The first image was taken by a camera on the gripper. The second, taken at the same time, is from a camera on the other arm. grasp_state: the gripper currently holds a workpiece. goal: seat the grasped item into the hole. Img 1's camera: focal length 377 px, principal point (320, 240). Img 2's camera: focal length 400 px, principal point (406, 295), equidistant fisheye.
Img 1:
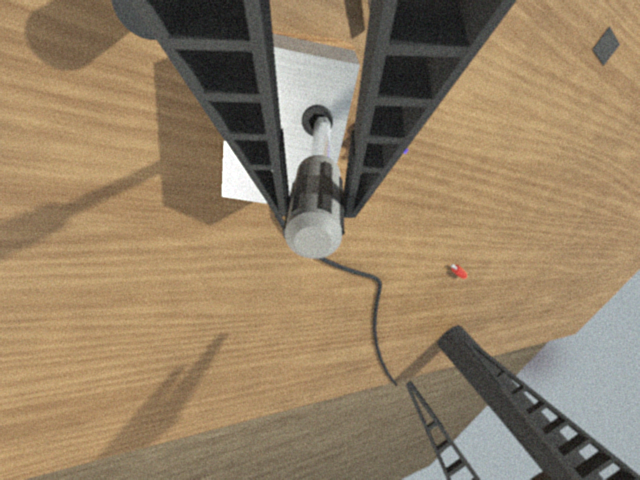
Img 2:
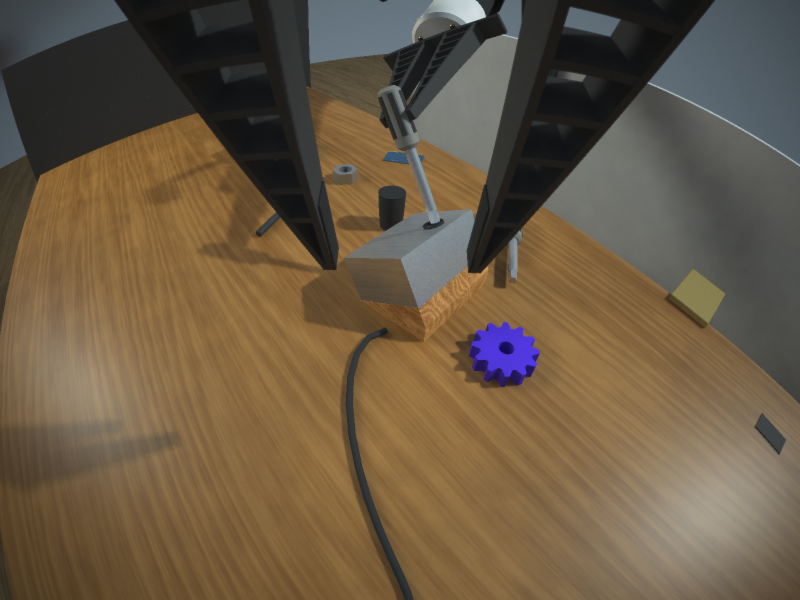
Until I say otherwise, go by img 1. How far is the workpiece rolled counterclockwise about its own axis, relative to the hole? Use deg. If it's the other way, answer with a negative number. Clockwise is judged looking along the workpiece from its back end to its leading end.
+9
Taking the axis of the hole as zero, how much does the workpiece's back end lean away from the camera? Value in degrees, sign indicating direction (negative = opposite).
0
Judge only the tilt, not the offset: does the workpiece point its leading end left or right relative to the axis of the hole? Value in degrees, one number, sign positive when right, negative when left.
+1
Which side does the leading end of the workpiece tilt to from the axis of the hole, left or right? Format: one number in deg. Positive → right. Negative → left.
+1
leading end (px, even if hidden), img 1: (322, 123)
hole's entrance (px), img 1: (317, 122)
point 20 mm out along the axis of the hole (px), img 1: (316, 136)
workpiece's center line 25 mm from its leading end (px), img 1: (321, 141)
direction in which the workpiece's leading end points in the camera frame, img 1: [0.03, -0.58, 0.81]
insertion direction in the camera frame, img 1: [0.01, -0.59, 0.81]
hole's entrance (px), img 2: (432, 222)
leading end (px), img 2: (435, 222)
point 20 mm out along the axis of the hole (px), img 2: (424, 197)
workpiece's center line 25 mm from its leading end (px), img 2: (424, 190)
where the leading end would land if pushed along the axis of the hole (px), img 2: (435, 222)
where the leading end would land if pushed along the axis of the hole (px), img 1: (322, 123)
